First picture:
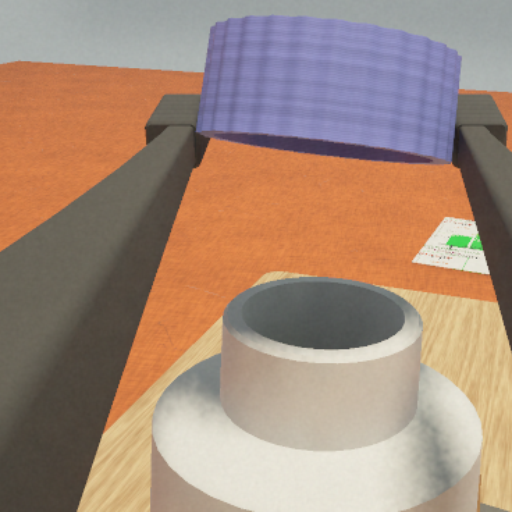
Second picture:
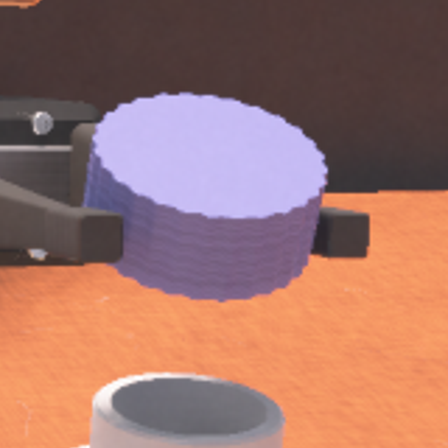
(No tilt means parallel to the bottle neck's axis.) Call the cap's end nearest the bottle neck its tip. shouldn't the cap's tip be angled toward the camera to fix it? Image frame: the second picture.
yes
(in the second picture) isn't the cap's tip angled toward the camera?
no
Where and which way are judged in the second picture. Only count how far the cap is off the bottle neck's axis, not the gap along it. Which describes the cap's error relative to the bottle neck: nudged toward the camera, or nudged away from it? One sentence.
It's nudged away from the camera.
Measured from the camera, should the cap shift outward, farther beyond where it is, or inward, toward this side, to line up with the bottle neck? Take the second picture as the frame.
Inward
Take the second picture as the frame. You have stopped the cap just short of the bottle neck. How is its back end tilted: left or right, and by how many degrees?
Right, 4°
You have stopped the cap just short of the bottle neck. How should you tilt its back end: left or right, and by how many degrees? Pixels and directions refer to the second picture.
Left, 4°
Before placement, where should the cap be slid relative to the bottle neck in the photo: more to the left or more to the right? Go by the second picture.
It should be slid more to the right.
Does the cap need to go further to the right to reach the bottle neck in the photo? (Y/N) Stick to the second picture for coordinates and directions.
Y
